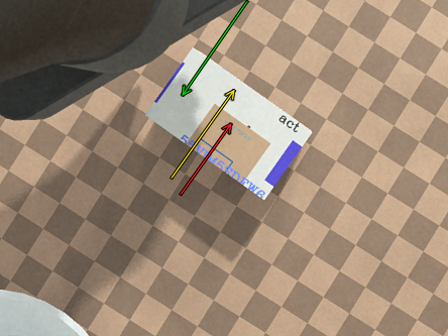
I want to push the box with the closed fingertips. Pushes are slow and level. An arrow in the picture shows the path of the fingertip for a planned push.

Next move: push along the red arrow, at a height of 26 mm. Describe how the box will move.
It slides along with almost no turn.
